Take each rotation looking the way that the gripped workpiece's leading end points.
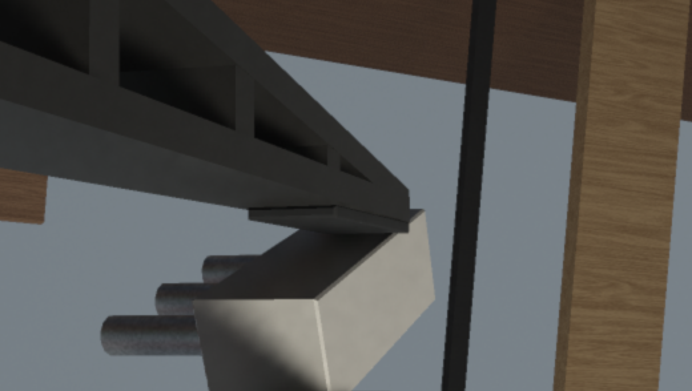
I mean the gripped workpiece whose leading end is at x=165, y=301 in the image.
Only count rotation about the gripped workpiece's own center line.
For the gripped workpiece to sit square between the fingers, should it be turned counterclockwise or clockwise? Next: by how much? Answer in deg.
clockwise, 20 deg
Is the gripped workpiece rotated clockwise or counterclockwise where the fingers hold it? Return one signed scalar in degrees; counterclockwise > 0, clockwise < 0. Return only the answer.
20
